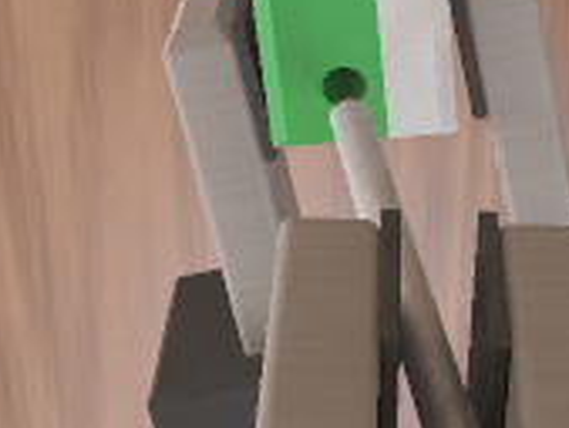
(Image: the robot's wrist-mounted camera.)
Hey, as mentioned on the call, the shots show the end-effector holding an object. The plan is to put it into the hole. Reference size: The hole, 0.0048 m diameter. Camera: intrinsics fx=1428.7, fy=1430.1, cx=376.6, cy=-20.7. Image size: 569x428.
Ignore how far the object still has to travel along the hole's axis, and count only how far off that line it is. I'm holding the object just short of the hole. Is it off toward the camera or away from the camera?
It's off away from the camera.
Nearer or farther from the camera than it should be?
farther
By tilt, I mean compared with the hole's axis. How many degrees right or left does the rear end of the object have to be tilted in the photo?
8.8° left.
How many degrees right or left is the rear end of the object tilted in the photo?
8.8° right.
